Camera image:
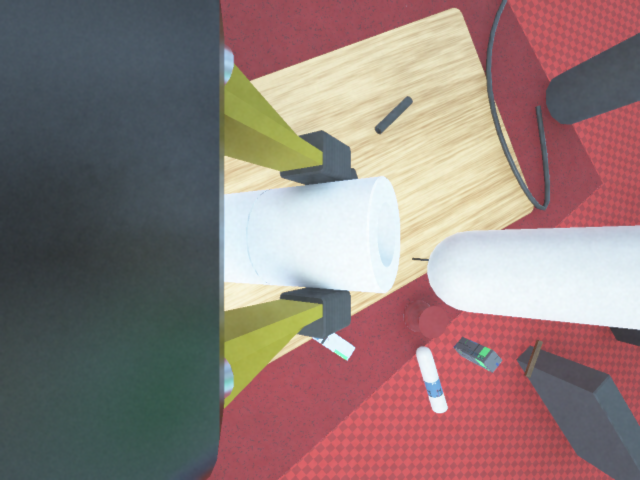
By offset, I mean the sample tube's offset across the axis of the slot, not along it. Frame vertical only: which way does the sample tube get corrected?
Toward the top
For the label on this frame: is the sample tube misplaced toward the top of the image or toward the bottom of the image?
Bottom
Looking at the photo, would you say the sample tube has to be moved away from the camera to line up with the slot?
Yes
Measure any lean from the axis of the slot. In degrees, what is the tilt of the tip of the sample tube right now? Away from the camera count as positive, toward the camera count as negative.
+5°
